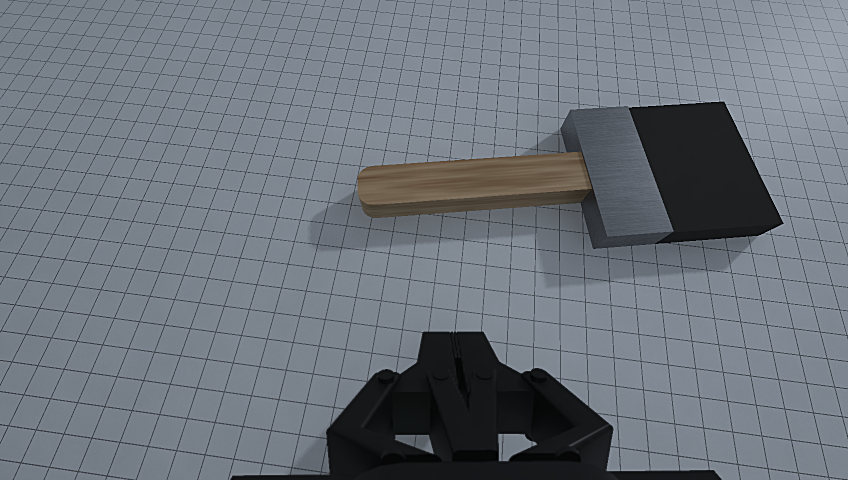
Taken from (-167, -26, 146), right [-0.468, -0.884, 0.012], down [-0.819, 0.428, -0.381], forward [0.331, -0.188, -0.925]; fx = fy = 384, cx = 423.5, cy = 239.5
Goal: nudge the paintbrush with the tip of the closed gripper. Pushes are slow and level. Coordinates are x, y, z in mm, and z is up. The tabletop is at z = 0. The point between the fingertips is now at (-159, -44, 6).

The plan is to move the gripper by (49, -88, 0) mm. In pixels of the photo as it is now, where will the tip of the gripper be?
(572, 151)

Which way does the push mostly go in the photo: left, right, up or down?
up

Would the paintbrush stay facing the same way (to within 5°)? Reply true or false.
false
